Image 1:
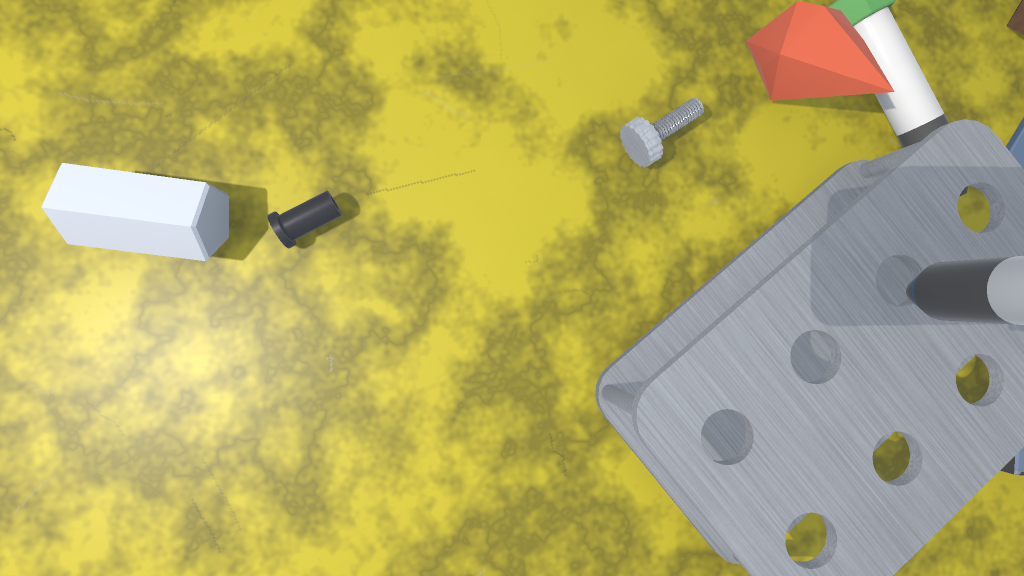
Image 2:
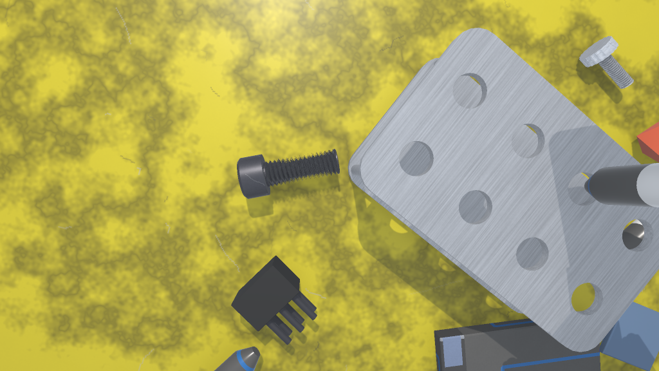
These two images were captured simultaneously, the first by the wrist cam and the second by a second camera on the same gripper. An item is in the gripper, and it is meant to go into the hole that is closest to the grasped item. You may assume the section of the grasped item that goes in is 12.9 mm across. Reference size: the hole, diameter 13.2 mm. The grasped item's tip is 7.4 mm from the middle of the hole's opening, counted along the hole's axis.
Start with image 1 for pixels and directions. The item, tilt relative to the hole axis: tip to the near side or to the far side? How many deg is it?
Far side, 5 deg
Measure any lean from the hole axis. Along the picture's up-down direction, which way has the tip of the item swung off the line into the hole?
Upward
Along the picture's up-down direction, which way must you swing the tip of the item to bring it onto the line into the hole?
Downward
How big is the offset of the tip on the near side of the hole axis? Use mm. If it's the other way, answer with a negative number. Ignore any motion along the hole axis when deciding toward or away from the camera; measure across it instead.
2.5
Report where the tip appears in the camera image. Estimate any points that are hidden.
(917, 291)
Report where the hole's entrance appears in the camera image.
(900, 280)
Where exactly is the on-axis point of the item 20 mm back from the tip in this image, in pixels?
(994, 290)
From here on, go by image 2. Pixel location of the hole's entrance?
(584, 189)
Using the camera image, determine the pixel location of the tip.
(591, 186)
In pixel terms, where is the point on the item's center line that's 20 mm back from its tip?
(641, 185)
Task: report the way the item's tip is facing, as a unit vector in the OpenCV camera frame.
[-0.01, 0.01, 1.00]
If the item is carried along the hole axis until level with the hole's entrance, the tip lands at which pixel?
(575, 184)
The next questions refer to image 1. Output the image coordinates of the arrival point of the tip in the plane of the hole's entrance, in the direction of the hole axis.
(892, 292)
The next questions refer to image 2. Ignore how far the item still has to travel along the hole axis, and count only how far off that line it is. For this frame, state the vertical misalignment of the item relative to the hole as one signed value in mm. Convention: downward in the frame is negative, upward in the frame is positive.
+1.3 mm
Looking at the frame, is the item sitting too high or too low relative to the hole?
Too high
